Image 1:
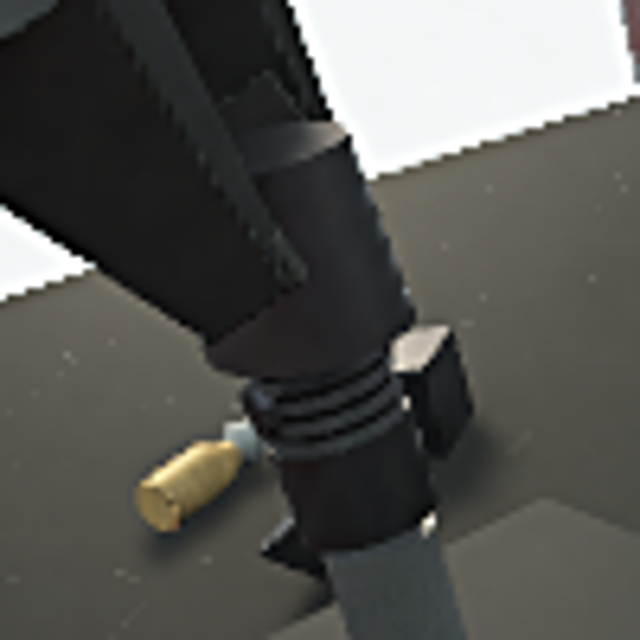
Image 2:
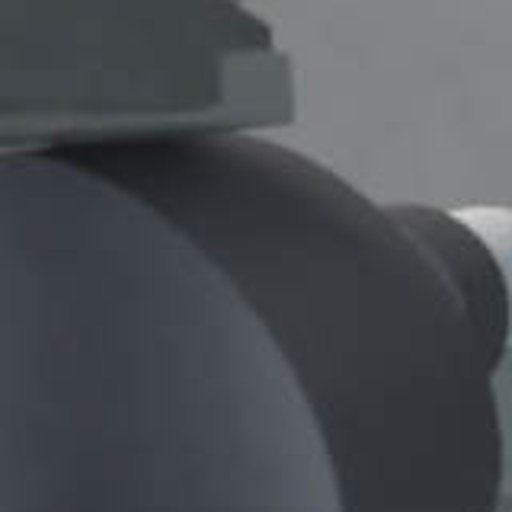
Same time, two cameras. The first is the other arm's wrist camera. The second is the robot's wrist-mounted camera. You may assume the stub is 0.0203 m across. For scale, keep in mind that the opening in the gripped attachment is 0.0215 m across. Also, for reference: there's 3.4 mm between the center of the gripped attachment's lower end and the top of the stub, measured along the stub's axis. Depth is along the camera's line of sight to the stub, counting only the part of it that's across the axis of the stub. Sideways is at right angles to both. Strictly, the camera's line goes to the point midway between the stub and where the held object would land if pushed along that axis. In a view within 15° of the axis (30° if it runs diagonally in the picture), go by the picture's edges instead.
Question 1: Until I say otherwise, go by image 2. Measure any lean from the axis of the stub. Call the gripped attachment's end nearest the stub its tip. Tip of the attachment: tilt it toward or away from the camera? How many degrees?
Away, 2°
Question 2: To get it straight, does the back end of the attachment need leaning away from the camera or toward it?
Toward the camera
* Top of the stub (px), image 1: (377, 533)
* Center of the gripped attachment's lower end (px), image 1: (370, 517)
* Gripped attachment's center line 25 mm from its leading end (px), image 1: (325, 386)
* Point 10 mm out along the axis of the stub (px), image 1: (361, 482)
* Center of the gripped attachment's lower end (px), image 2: (407, 310)
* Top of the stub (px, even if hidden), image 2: (416, 302)
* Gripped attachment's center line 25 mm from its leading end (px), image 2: (325, 340)
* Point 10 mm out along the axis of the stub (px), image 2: (391, 312)
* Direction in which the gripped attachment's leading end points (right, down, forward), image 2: [0.37, -0.05, 0.93]
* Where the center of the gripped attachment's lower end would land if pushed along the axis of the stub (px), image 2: (415, 307)
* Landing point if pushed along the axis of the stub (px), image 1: (375, 535)
